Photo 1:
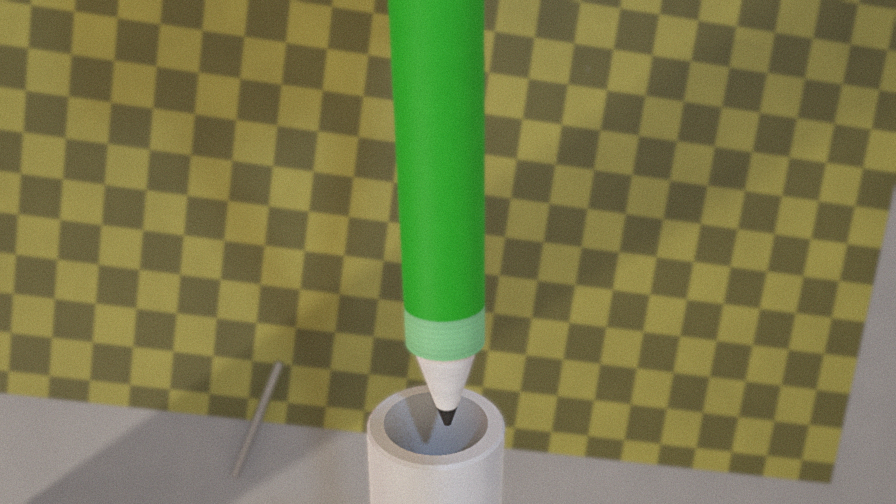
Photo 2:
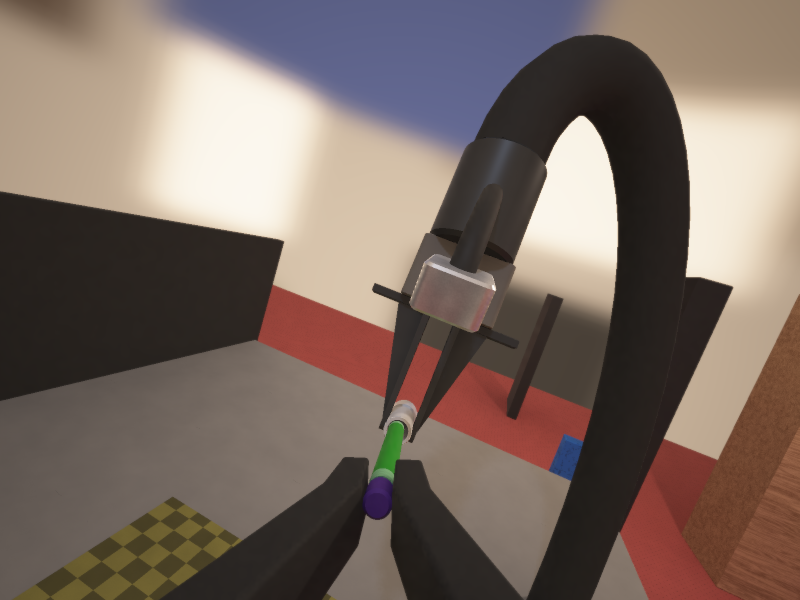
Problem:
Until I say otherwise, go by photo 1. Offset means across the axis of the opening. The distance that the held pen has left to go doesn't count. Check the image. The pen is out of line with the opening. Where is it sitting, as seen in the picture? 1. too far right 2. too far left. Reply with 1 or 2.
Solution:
1
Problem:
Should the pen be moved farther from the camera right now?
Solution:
Yes
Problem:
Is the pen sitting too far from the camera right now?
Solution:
No
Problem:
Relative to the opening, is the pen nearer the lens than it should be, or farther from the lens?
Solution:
Nearer
